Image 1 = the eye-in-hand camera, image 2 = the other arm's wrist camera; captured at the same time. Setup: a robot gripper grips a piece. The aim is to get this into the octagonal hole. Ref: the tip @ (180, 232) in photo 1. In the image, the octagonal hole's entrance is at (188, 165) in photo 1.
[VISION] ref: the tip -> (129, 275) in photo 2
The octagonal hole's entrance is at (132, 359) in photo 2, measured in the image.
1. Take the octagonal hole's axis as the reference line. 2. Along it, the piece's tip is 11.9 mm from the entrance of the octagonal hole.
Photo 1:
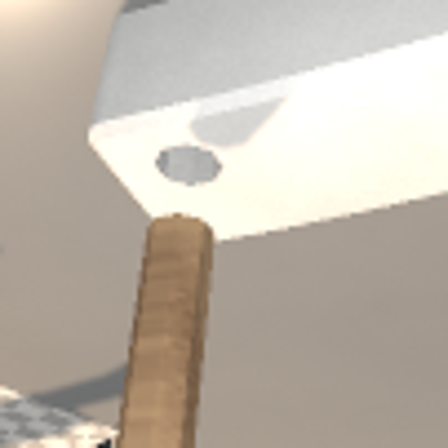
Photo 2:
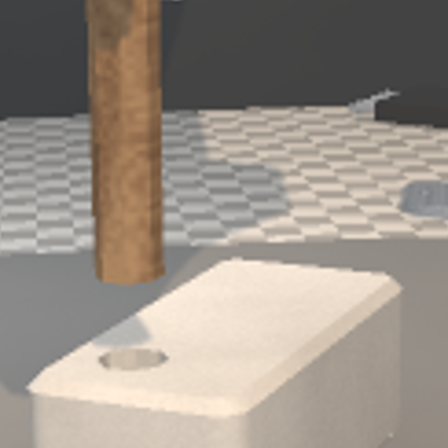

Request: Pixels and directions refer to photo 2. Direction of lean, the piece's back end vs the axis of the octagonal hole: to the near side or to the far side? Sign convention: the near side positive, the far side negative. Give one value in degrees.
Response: 0
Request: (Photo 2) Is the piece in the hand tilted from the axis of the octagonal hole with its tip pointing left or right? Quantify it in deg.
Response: 0°
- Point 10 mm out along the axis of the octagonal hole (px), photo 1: (181, 221)
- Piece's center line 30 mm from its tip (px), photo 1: (156, 429)
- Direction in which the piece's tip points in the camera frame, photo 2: [-0.02, 0.91, 0.41]
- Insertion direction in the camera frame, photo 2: [-0.01, 0.91, 0.41]
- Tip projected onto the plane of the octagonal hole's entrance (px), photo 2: (132, 359)
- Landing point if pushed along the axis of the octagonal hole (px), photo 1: (189, 165)
